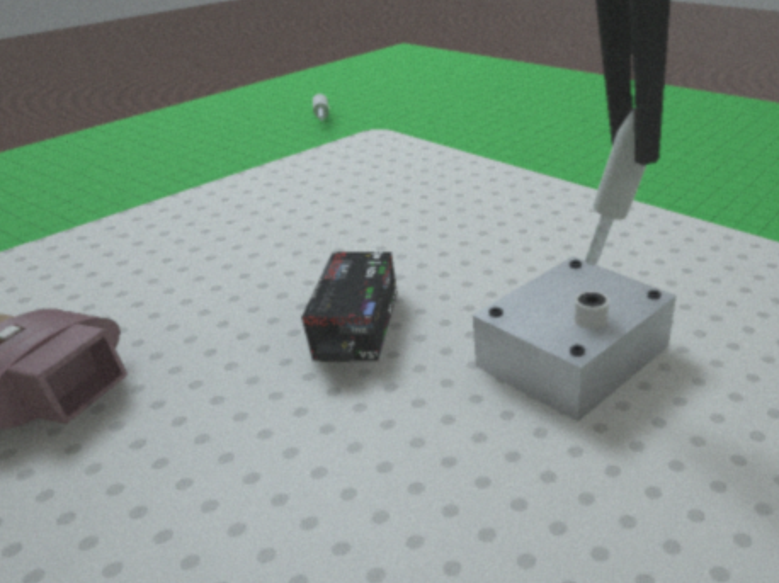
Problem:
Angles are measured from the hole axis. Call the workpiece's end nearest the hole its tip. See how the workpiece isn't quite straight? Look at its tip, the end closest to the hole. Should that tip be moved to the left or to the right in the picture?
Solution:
Right
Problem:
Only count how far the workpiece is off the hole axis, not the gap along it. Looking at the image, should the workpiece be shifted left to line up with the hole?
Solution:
No
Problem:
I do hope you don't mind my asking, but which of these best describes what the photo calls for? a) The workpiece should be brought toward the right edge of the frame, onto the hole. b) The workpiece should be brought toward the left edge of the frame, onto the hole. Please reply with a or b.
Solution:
a
